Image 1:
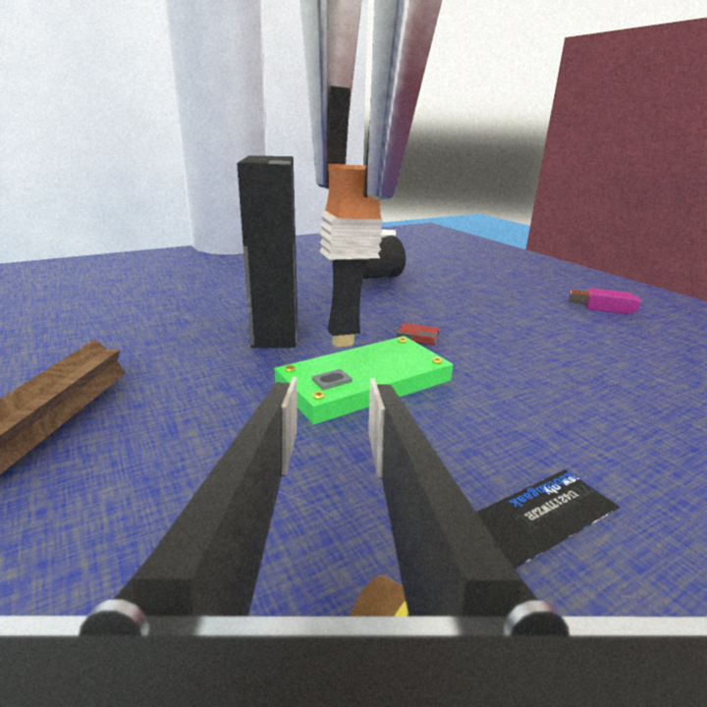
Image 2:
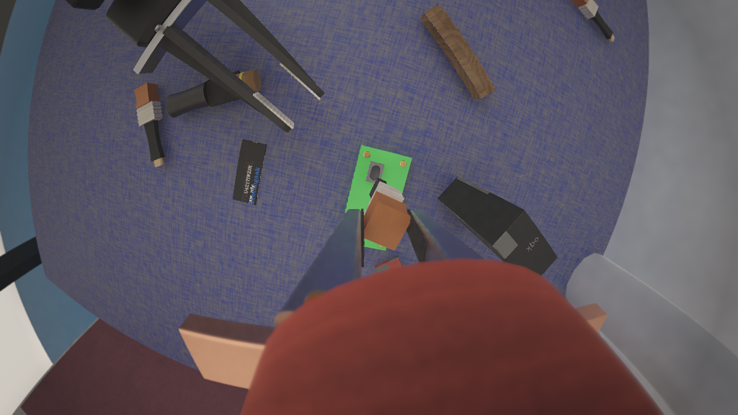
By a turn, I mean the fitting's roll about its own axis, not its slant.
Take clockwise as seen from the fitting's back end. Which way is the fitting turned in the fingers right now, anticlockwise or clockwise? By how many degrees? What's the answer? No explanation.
clockwise, 23 degrees
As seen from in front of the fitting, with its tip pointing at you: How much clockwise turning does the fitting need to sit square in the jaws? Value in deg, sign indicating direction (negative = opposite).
23
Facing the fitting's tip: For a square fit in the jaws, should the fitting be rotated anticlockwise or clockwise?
clockwise
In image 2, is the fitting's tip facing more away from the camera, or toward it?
away
